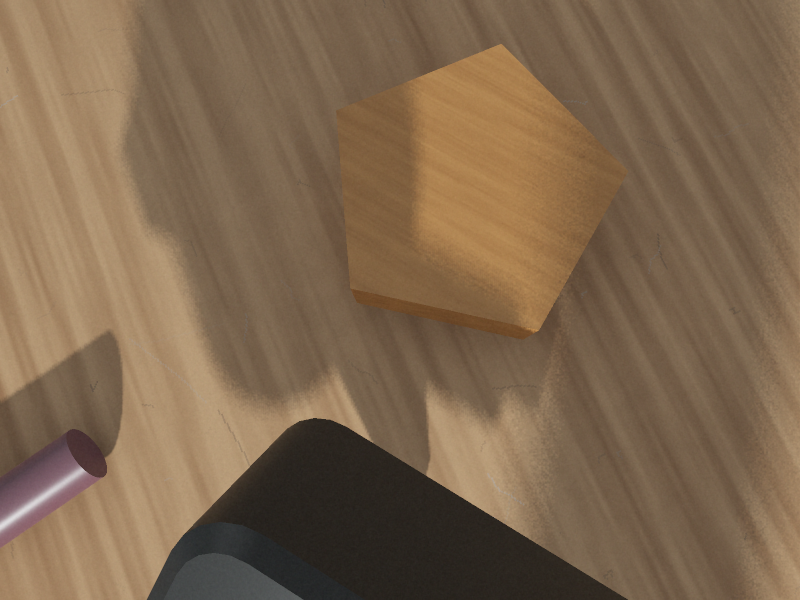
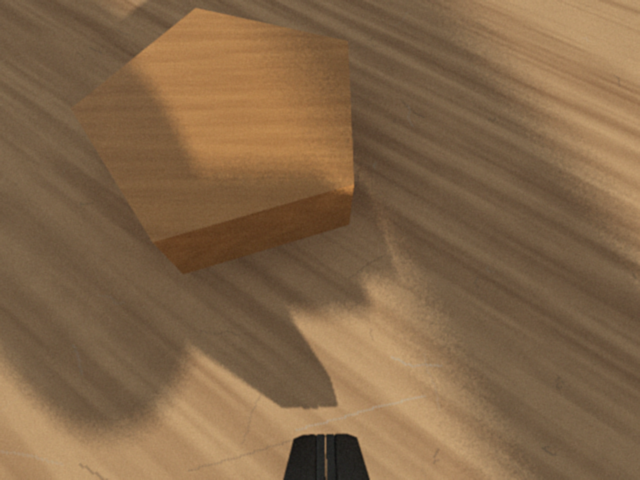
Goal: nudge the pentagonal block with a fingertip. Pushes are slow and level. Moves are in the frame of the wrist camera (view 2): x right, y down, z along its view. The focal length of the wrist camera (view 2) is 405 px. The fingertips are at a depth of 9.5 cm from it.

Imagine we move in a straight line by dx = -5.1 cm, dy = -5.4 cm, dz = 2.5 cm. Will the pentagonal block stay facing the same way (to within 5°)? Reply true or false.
false
